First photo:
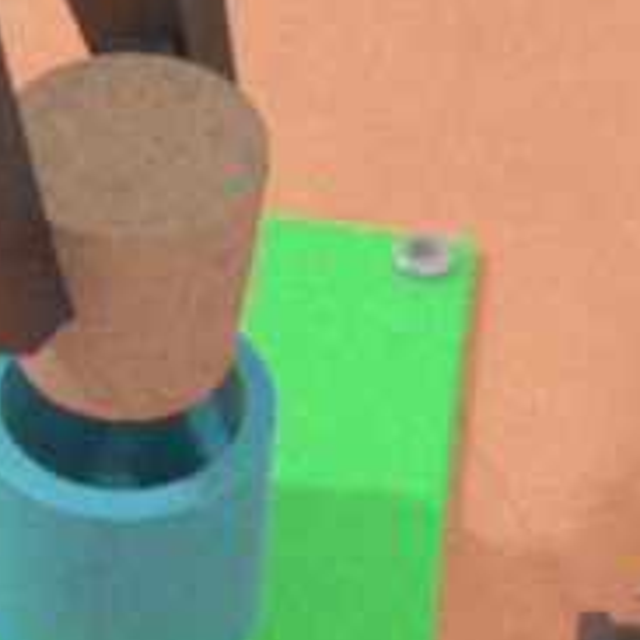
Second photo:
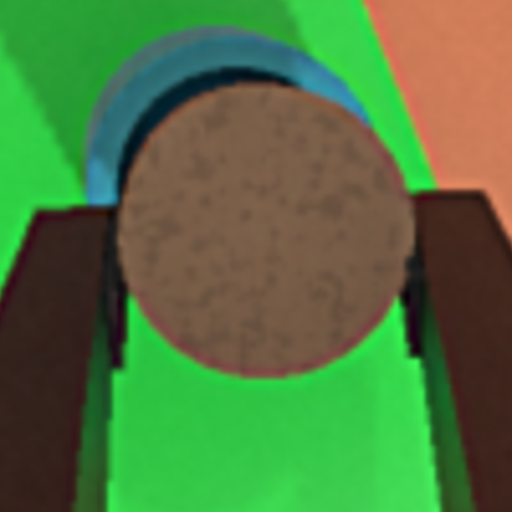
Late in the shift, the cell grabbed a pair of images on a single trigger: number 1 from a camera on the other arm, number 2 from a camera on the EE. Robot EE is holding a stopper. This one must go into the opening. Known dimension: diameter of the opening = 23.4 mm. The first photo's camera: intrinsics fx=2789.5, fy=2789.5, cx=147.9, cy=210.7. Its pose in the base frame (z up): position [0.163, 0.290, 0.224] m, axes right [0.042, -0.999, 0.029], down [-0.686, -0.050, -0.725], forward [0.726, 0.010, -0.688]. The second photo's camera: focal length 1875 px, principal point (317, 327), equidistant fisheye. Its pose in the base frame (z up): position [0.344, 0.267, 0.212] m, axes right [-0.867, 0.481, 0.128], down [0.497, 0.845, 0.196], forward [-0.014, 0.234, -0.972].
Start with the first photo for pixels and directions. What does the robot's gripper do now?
It's lined up and straight, so push it straight in.
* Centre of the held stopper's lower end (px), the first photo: (124, 338)
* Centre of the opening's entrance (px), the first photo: (122, 397)
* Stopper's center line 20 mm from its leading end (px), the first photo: (130, 179)
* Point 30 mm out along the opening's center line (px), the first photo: (130, 162)
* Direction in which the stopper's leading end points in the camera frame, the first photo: [-0.03, 0.73, 0.69]
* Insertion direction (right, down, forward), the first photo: [-0.03, 0.73, 0.69]
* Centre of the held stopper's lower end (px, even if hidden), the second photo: (241, 196)
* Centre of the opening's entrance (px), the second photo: (235, 186)
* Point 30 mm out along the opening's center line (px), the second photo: (267, 230)
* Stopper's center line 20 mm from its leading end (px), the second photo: (262, 226)
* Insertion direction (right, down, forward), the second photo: [-0.13, -0.20, 0.97]
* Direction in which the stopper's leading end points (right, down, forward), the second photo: [-0.13, -0.19, 0.97]
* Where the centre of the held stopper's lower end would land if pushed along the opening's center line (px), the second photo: (234, 186)
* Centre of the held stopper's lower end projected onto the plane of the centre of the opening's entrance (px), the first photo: (123, 396)
